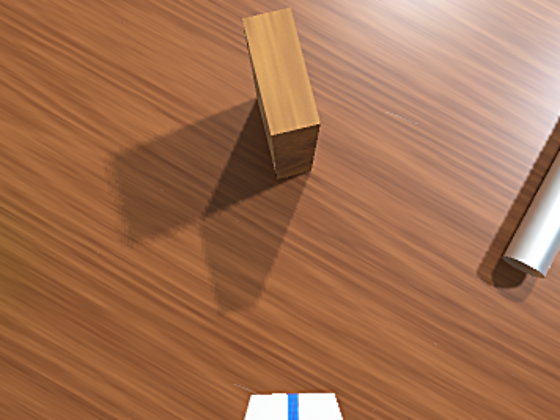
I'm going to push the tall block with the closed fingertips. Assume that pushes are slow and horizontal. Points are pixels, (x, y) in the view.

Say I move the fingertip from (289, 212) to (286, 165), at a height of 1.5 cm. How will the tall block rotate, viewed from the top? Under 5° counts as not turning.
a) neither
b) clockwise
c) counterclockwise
a
